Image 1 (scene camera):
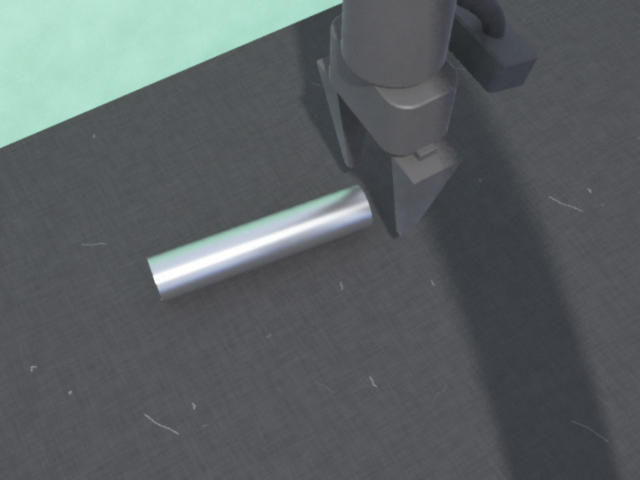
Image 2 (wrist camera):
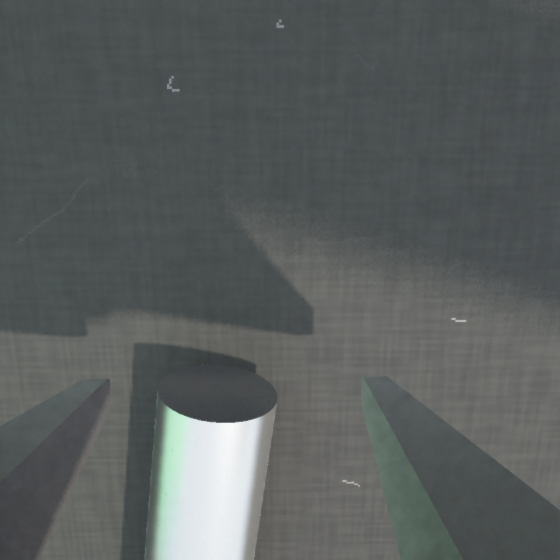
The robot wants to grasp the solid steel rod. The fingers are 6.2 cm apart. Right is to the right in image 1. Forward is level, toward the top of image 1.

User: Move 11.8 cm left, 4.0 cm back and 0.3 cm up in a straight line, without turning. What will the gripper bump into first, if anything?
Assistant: Nothing
